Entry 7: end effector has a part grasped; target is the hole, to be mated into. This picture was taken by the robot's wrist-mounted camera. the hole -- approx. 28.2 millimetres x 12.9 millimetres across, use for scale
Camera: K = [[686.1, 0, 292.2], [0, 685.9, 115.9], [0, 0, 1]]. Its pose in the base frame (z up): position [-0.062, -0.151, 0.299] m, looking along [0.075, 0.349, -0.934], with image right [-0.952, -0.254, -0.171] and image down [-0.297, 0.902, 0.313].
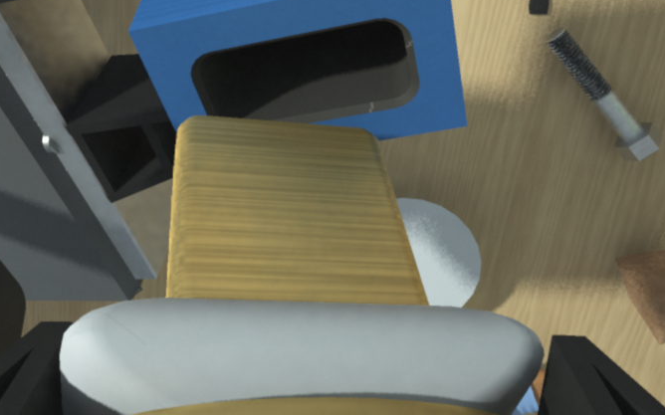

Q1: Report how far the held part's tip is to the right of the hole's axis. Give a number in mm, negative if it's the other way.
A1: -3.4
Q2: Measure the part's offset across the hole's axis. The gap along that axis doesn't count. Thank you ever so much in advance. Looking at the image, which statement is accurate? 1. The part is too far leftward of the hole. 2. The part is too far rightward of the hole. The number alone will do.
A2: 1
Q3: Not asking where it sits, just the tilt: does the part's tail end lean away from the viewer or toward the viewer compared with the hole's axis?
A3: toward
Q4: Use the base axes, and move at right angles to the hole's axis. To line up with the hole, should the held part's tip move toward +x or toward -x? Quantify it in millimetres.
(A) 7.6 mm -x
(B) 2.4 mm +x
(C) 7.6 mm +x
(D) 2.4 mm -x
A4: D
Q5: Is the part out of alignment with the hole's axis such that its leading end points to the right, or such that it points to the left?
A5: left
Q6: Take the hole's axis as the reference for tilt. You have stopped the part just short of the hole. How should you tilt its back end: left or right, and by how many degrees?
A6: Left, 7.6°
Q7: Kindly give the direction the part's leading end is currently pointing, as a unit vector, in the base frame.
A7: [0.33, -0.24, -0.91]
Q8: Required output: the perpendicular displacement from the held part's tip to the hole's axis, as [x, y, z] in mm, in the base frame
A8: [-2.4, -6.7, 1.7]
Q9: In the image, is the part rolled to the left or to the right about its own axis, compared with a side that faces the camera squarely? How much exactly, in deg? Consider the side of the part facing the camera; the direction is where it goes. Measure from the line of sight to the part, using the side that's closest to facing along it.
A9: 14.3° right
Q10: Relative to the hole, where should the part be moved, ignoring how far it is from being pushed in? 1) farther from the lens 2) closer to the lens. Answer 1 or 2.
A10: 2
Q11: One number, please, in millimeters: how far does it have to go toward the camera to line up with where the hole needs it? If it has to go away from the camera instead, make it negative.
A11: +6.5 mm
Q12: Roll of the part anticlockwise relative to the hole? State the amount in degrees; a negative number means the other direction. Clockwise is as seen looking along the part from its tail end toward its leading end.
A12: -24.4
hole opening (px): (305, 80)
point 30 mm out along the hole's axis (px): (298, 253)
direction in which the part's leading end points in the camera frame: [-0.10, -0.60, 0.79]
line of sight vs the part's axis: 40.3°
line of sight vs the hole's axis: 36.2°
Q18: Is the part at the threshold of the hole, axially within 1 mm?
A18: no
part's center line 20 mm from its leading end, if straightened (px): (265, 273)
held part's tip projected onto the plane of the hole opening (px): (278, 116)
